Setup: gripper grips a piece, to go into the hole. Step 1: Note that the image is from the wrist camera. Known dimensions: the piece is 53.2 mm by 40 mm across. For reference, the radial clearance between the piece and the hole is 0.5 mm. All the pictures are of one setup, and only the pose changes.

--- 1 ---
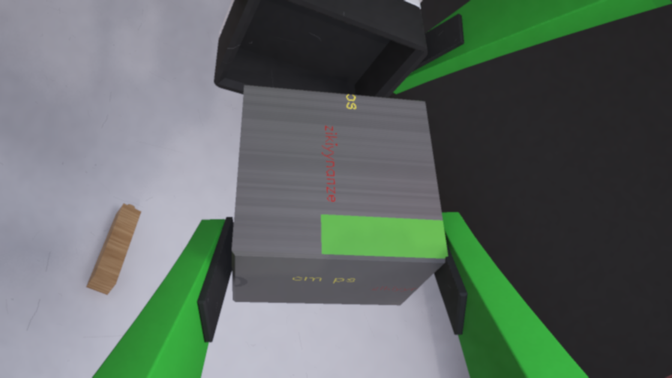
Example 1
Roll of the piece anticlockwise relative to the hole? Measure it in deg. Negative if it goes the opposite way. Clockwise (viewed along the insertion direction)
17
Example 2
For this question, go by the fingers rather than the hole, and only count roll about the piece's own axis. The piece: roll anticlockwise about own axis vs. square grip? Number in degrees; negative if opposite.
-10
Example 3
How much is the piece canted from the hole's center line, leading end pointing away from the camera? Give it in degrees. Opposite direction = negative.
0
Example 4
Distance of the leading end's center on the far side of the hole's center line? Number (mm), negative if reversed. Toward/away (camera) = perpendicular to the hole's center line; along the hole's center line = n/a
1.2
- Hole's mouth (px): (317, 68)
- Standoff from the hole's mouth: 25.8 mm

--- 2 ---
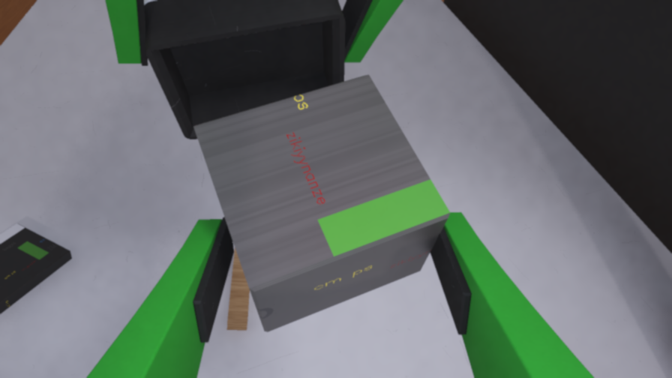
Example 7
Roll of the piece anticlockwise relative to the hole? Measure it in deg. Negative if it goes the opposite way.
-2
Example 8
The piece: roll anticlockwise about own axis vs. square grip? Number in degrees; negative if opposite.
-2
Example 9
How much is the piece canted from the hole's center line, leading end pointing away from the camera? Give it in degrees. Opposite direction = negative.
-1
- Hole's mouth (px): (257, 83)
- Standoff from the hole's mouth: 24.8 mm

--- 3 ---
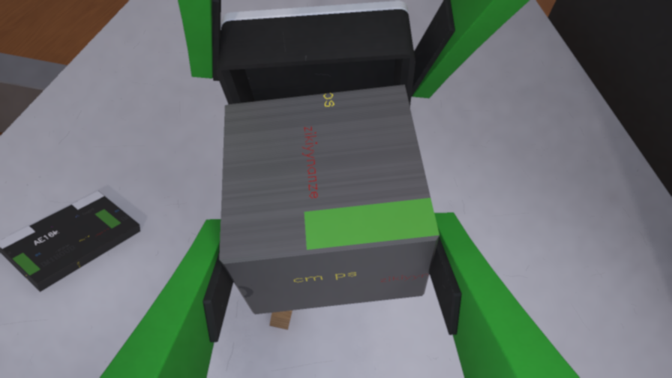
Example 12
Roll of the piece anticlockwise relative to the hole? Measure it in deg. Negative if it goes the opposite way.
0
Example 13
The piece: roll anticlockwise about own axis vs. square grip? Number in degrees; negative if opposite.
3
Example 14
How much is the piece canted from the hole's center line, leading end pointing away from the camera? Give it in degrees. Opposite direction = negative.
4
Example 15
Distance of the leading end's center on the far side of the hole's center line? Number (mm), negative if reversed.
-2.9
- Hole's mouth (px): (320, 109)
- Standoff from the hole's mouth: 12.6 mm

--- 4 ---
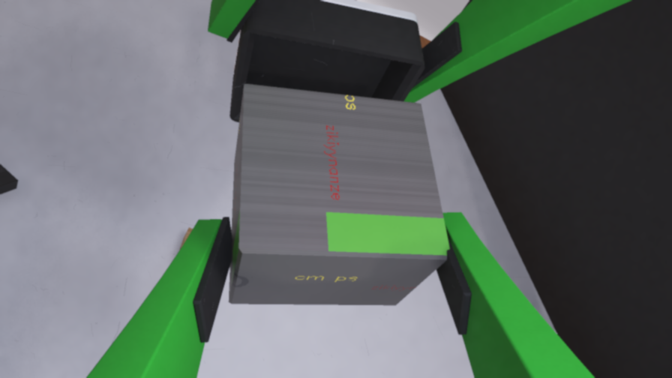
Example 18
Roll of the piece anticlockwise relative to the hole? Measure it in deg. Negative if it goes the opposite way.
2
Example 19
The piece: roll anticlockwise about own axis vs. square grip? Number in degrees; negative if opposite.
-14
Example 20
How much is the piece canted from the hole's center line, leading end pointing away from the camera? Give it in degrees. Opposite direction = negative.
1
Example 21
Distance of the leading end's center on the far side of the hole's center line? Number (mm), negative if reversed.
-8.2
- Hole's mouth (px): (321, 93)
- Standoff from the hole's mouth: 23.1 mm

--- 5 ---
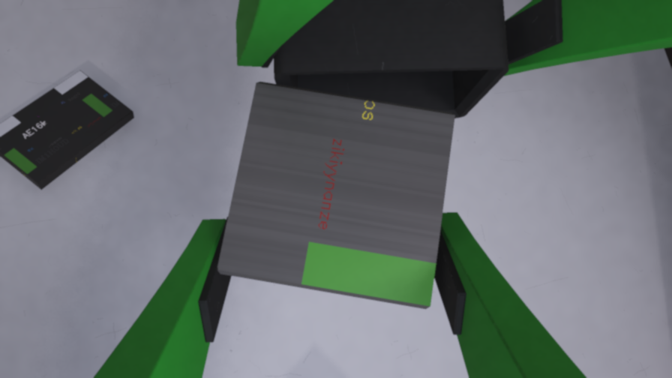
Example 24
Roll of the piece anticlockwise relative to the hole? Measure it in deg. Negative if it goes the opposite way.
0
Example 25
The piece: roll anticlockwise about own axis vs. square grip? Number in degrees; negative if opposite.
0
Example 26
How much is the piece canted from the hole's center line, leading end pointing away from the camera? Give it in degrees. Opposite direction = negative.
4
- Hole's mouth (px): (383, 99)
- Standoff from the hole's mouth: 6.2 mm

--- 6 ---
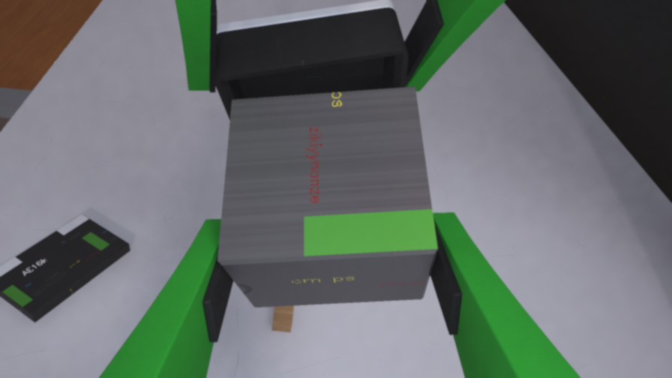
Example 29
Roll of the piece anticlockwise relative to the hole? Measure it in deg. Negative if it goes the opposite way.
1
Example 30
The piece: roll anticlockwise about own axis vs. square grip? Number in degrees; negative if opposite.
4
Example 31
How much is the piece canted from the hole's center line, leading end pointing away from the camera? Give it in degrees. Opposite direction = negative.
1
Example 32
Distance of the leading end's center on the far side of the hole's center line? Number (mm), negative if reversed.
-8.2
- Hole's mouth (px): (318, 111)
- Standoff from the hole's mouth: 14.8 mm

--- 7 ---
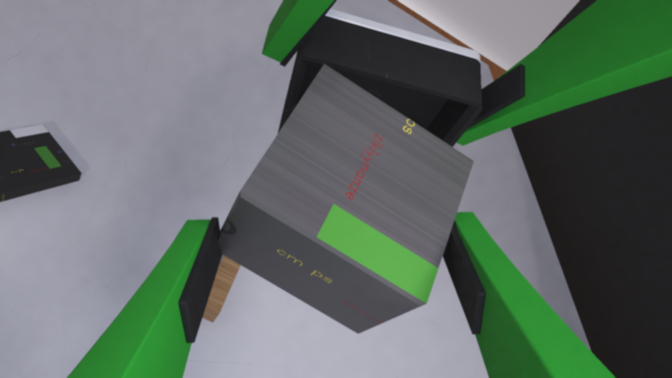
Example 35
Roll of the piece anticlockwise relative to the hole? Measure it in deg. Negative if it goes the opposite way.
-8
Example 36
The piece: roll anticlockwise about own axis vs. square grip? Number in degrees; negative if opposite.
-24
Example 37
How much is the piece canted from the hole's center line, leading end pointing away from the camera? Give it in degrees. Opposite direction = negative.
5
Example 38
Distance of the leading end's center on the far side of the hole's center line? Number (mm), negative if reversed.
-5.0
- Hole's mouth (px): (371, 125)
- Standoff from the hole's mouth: 11.9 mm
